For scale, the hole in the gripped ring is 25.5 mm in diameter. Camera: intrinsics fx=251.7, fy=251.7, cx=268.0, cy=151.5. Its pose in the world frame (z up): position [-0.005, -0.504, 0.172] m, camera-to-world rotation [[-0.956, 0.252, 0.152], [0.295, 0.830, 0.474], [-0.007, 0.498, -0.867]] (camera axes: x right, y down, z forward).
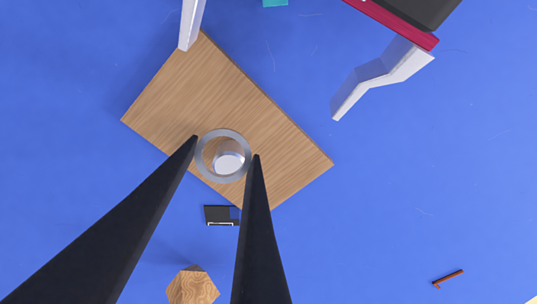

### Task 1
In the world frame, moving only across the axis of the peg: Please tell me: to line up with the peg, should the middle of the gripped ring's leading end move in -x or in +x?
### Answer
+x

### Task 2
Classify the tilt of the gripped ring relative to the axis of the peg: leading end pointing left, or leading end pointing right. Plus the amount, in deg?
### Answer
1° left

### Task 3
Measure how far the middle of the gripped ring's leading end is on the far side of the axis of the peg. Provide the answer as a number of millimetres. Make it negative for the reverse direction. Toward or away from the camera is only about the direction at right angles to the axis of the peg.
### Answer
-18.5

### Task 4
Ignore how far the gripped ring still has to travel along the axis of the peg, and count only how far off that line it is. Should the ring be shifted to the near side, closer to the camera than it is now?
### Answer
No

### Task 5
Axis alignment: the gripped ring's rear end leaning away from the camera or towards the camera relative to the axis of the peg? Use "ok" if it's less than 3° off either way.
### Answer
Towards

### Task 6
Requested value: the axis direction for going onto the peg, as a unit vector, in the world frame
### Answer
[0.00, 0.00, -1.00]

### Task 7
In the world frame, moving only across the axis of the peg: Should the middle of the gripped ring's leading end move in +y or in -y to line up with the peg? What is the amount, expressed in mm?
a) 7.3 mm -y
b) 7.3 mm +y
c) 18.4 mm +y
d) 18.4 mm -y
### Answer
c

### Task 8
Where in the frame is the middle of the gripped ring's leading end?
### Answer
(223, 154)

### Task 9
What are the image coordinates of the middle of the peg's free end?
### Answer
(229, 167)

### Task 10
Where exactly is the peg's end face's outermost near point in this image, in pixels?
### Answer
(232, 155)

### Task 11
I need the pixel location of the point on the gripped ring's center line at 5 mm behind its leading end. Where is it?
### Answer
(223, 157)

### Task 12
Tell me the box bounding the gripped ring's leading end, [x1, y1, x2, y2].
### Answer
[195, 127, 251, 180]

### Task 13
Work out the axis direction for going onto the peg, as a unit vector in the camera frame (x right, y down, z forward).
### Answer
[0.01, -0.50, 0.87]

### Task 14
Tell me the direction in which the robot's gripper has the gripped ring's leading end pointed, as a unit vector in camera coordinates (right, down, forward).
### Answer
[-0.10, -0.27, 0.96]

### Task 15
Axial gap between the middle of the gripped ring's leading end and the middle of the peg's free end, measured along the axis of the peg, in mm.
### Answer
15.0 mm

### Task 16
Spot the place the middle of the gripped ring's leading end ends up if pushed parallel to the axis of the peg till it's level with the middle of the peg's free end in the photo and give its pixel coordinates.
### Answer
(227, 143)
